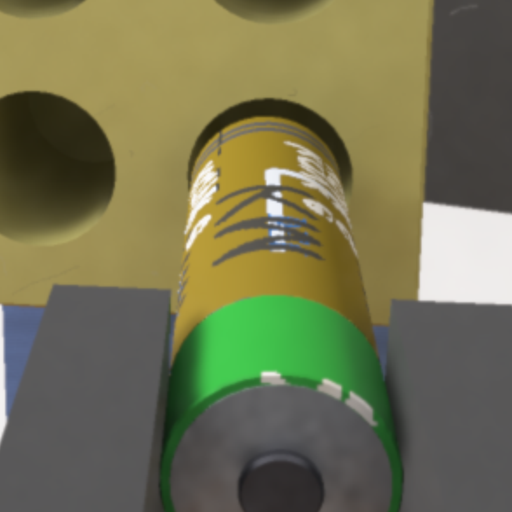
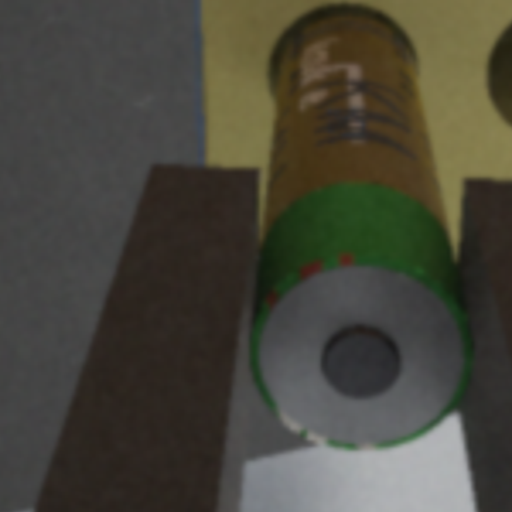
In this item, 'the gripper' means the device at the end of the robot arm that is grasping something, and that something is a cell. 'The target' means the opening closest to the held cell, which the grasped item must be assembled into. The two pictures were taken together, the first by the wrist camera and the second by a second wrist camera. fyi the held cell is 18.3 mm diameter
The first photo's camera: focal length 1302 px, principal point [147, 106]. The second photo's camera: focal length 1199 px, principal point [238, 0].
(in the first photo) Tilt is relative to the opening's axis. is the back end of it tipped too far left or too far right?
right
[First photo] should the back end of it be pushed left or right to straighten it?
left
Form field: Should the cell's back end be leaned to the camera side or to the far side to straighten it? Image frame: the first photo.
The back end should be leaned 2° to the camera side.
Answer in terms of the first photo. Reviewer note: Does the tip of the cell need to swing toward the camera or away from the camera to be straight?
The tip needs to swing 2° away from the camera.
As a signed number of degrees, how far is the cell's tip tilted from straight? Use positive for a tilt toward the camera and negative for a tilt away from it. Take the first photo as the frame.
+2°
